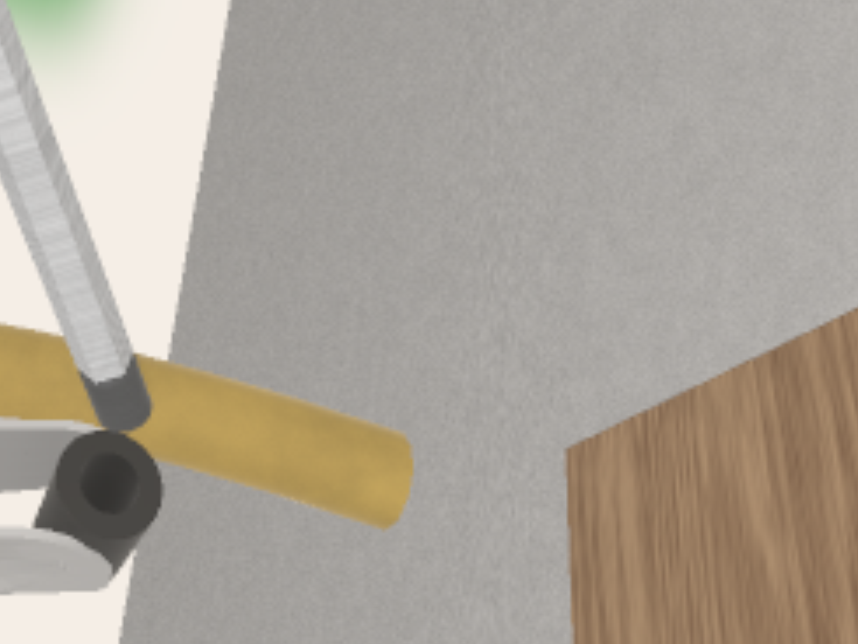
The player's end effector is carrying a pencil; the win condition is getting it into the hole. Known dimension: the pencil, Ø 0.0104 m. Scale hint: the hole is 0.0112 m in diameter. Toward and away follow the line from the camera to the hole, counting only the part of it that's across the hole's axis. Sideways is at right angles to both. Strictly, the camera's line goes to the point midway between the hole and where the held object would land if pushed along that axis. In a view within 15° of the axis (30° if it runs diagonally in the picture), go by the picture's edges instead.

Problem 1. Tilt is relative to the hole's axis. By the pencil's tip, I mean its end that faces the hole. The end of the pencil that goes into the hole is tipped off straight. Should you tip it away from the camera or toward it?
away
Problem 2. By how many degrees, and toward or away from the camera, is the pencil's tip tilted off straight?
5 degrees, toward the camera.
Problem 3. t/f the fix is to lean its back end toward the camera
true
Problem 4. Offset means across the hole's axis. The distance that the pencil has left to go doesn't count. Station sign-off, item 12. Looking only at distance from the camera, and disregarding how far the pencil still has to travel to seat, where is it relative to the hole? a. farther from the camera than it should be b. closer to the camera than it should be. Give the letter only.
a
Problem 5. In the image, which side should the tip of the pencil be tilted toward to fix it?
Left
